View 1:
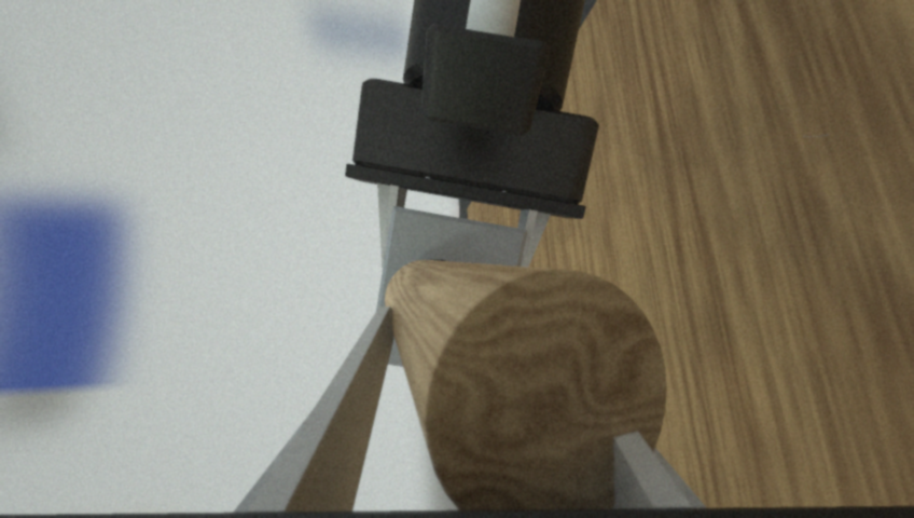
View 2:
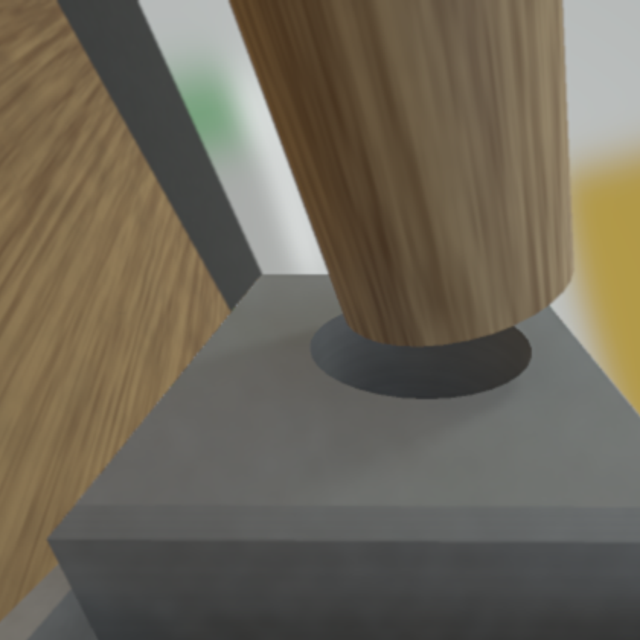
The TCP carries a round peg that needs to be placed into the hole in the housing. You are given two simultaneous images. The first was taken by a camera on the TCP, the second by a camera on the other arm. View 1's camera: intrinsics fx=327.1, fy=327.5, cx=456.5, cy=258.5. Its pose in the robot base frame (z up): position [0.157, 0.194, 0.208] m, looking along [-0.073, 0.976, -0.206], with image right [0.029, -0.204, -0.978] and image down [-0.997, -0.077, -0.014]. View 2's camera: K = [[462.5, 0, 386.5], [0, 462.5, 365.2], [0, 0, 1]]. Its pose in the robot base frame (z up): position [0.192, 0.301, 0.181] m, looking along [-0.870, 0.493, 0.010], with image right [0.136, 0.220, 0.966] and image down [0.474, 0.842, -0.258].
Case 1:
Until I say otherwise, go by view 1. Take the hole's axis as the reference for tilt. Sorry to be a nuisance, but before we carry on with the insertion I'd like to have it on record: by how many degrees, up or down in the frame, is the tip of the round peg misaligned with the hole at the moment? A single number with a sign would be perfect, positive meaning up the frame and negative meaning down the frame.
-3°
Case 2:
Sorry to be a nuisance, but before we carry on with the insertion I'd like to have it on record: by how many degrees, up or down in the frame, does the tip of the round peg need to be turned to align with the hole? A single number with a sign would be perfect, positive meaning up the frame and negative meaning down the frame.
+3°
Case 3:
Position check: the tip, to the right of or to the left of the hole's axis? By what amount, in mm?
Left, 4 mm
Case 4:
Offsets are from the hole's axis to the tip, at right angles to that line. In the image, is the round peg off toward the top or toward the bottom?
Top
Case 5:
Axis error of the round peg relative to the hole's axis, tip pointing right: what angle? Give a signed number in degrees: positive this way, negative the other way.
-16
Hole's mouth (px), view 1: (436, 296)
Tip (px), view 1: (424, 298)
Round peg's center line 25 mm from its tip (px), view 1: (437, 308)
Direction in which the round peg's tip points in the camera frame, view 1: [-0.26, -0.01, 0.97]
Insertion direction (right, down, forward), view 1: [0.01, -0.07, 1.00]
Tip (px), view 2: (451, 280)
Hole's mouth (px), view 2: (419, 340)
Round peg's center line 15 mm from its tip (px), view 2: (428, 169)
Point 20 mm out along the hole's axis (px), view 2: (423, 198)
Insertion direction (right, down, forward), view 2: [0.00, 0.88, 0.48]
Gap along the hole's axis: 9 mm
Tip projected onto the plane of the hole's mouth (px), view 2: (447, 340)
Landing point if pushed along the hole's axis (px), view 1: (427, 294)
